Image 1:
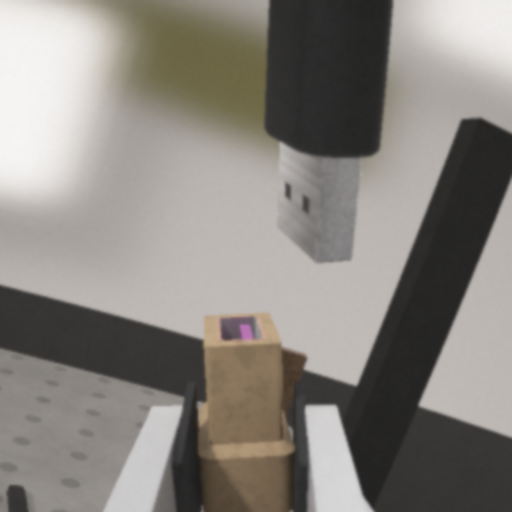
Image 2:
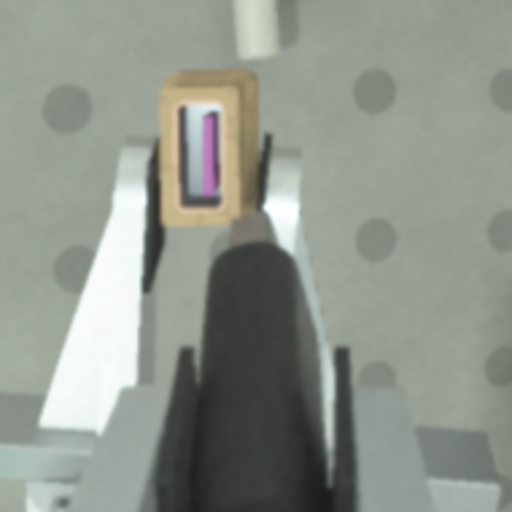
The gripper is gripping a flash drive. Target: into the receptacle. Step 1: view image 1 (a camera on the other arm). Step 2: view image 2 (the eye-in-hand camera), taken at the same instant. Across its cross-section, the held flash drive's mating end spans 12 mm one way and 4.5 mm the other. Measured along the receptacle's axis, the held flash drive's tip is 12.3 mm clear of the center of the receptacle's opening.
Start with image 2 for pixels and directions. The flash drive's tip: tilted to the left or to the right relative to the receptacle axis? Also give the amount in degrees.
Left, 2 degrees

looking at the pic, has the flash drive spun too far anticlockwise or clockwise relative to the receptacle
anticlockwise

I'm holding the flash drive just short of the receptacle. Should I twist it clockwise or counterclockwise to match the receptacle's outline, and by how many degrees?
Clockwise, 15 degrees.

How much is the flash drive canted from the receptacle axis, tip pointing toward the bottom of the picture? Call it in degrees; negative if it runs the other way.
-14

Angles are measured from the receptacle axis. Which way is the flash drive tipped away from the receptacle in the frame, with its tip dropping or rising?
rising

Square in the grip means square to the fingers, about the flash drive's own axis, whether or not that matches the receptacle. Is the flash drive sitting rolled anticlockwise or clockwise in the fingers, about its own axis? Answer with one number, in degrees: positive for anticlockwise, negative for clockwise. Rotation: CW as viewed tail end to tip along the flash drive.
+15

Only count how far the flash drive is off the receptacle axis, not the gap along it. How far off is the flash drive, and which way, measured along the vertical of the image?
10.6 mm toward the bottom

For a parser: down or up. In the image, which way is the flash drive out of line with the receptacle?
down

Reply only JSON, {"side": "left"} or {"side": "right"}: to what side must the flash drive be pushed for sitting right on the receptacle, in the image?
{"side": "left"}

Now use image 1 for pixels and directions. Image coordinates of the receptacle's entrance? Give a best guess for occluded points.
(239, 327)

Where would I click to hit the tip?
(312, 243)

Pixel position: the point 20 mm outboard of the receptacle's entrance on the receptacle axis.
(235, 176)

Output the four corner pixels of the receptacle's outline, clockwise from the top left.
(219, 318), (255, 316), (263, 339), (221, 341)

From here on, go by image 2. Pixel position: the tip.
(264, 261)

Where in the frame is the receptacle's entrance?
(199, 157)

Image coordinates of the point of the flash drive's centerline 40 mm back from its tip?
(264, 465)

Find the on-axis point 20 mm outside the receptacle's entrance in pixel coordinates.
(182, 176)

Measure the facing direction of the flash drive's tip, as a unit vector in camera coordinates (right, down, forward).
[-0.04, -0.62, 0.78]

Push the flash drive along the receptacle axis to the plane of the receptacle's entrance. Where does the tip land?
(267, 242)

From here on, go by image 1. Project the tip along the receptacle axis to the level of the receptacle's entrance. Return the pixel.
(312, 346)

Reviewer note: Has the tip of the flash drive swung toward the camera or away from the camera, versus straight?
The tip has swung 13° away from the camera.

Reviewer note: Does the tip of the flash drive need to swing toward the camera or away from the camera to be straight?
The tip needs to swing 13° toward the camera.
